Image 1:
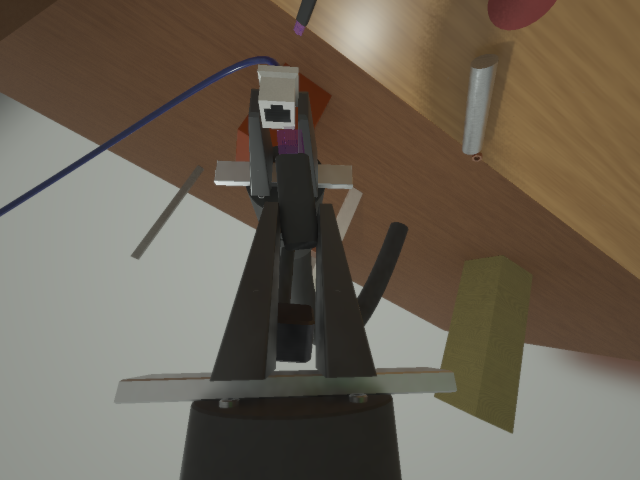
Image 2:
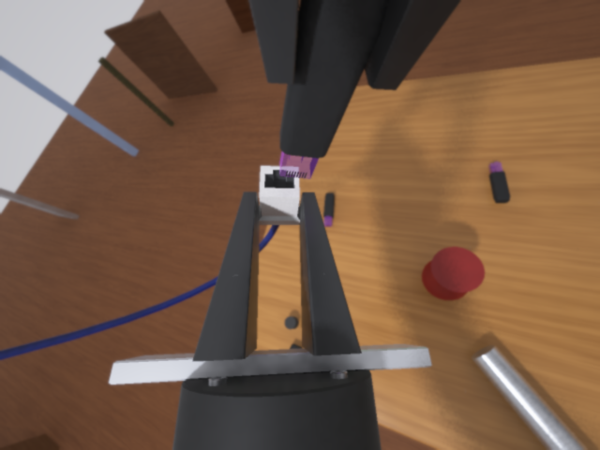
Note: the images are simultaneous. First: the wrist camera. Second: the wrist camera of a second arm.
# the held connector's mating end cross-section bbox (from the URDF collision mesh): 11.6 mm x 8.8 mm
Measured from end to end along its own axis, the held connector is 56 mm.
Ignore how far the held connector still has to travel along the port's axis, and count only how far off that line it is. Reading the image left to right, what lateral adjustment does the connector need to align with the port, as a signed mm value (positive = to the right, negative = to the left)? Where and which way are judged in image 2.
-5.9 mm
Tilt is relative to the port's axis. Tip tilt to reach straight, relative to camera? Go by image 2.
4° toward the camera.
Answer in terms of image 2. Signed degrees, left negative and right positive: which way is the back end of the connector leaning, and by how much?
+7°
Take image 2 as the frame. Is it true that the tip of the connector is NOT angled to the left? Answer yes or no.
no
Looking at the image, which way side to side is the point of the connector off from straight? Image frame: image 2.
Left
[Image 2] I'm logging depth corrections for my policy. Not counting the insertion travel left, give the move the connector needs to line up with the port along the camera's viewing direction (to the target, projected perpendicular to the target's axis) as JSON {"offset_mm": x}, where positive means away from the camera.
{"offset_mm": 1.9}
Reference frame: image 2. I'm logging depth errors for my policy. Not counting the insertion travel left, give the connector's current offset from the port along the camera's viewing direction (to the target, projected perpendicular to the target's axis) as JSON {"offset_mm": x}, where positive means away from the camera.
{"offset_mm": -1.9}
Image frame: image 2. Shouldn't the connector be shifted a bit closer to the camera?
No
